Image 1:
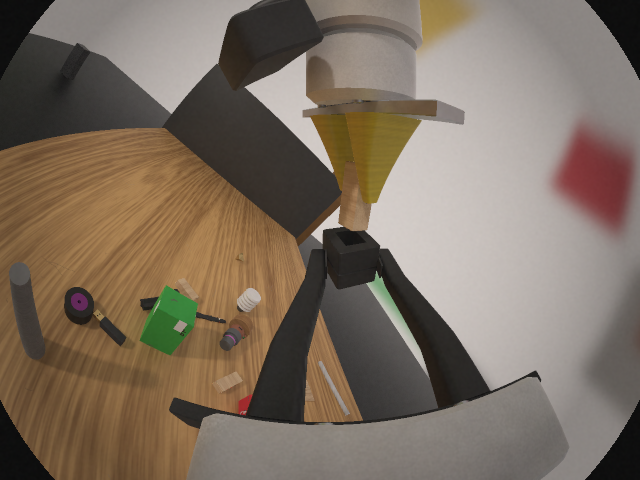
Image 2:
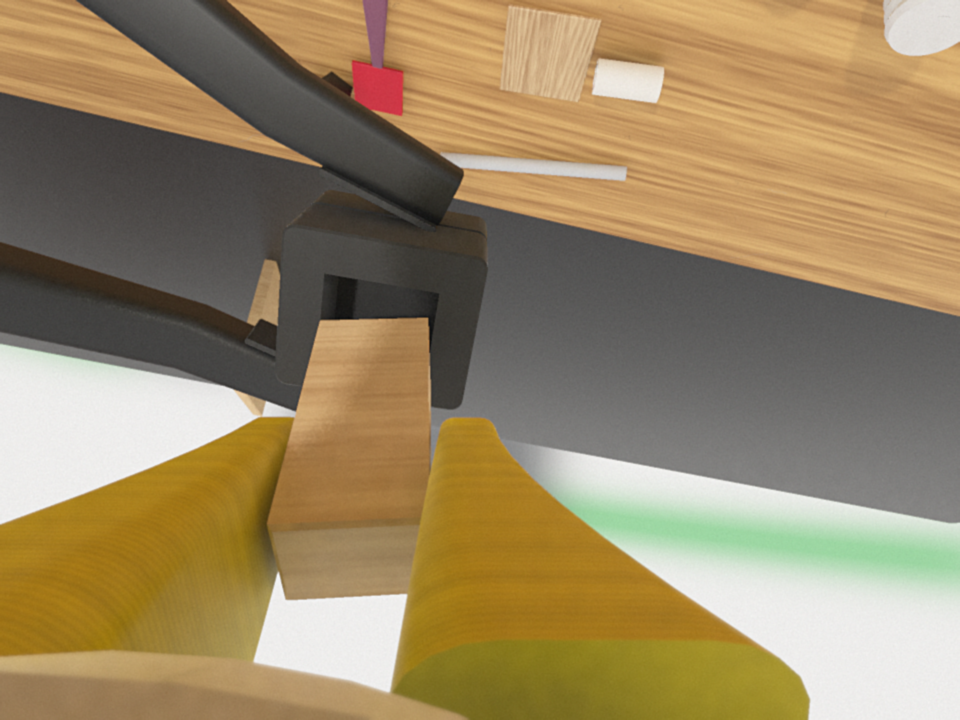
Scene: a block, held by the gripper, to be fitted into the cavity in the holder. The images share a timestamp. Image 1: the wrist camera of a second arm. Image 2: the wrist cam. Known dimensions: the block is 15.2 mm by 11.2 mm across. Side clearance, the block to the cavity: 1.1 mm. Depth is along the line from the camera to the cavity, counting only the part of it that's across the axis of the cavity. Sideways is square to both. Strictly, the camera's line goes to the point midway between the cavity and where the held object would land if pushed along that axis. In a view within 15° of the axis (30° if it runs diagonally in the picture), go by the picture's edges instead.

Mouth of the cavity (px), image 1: (350, 237)
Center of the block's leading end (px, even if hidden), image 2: (377, 350)
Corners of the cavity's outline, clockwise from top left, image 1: (335, 232), (354, 229), (366, 242), (345, 245)
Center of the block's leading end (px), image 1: (352, 227)
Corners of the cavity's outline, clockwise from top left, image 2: (324, 273), (439, 293), (426, 371), (317, 353)
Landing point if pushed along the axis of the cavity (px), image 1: (351, 236)
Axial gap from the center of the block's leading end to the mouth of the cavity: 6 mm
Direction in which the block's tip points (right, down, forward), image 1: [-0.09, 0.93, 0.37]
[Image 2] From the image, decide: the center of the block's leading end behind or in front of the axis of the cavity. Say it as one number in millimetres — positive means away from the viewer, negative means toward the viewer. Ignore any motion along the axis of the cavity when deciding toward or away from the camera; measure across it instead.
1
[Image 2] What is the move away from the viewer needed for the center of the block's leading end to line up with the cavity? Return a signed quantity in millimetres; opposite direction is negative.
-1
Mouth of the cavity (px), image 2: (377, 324)
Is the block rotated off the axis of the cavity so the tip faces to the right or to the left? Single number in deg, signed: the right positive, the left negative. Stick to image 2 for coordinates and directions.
-7
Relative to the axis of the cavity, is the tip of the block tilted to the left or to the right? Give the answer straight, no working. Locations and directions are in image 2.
Left
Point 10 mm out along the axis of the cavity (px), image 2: (367, 351)
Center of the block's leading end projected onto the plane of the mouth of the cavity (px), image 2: (383, 333)
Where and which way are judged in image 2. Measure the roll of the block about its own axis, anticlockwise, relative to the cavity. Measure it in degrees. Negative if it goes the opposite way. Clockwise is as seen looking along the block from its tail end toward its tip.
10
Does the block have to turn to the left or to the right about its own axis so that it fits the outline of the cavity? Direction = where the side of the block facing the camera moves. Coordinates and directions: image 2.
Right
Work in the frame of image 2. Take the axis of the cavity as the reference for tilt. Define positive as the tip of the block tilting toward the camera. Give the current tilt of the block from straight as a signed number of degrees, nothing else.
6
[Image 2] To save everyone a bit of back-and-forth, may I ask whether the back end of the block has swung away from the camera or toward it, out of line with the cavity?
Away
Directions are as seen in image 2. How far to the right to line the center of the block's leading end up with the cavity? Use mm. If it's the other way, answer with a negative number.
-1
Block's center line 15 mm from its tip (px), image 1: (355, 202)
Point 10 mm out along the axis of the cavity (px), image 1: (351, 222)
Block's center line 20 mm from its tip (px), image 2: (367, 439)
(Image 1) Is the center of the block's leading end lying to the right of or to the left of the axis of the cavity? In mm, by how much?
Right, 1 mm
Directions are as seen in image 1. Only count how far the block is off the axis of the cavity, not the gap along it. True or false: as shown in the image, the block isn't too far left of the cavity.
True
